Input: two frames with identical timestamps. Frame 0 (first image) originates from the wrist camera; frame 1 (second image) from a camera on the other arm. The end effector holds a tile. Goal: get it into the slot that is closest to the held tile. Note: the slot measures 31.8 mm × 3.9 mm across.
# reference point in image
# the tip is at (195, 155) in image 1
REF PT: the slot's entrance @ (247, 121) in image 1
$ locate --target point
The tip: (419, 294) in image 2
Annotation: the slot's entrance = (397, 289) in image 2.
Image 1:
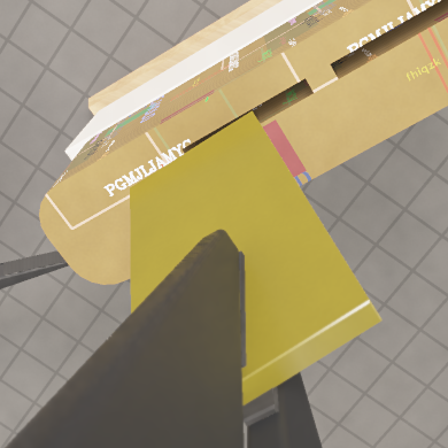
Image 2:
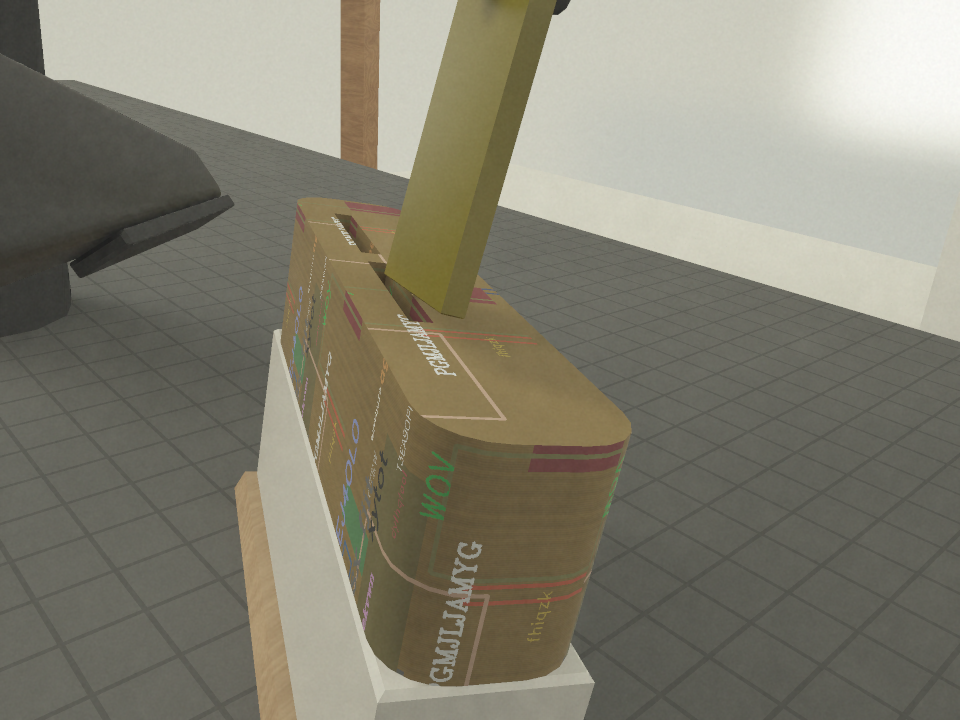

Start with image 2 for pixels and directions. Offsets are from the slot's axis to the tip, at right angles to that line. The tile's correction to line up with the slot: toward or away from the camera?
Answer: Away

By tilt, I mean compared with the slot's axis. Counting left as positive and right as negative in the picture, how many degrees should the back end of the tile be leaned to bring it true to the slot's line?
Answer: 5°

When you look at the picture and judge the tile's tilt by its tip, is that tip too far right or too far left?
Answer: The tip is too far left.

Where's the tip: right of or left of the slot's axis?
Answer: right

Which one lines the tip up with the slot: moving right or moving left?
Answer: left

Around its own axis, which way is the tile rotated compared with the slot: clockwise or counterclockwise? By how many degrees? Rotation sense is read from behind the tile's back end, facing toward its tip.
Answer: 0°

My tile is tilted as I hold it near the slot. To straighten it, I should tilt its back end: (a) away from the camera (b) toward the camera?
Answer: b

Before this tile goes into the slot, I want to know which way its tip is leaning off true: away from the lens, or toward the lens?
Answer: Toward the lens
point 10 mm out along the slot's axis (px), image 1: (247, 136)
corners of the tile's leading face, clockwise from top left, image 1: (129, 187), (251, 110), (259, 123), (139, 199)
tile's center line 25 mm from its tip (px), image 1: (210, 211)
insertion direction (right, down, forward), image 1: [-0.01, -0.29, 0.96]
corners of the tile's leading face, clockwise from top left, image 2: (384, 274), (403, 279), (464, 319), (440, 314)
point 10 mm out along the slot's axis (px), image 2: (407, 231)
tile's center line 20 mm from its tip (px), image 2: (455, 166)
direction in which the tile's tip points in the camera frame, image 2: [-0.28, 0.95, 0.17]
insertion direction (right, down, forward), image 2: [-0.19, 0.92, 0.34]
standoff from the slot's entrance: 3 mm
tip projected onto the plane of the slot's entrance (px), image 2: (416, 315)
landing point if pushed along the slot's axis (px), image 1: (196, 149)
